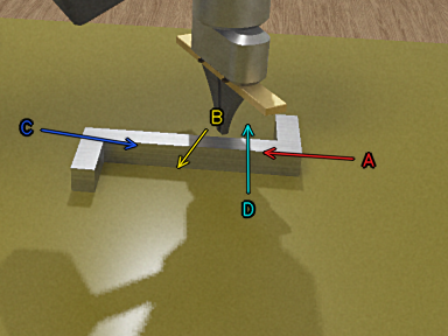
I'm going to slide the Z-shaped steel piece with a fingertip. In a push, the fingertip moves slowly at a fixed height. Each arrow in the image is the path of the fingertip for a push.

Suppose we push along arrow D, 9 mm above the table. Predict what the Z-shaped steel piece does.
It slides, and turns counterclockwise by about 35° (seen from above).
